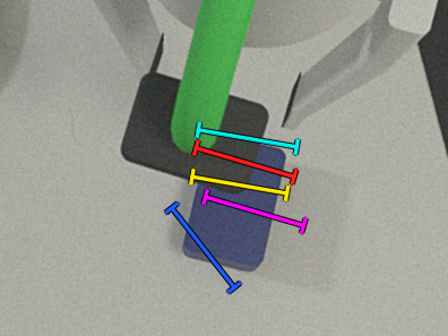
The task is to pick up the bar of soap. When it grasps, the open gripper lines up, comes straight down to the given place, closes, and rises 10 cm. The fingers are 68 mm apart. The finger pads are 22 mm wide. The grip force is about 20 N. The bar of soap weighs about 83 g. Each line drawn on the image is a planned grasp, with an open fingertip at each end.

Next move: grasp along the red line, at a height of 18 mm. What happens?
It's held firmly, and lifts cleanly.
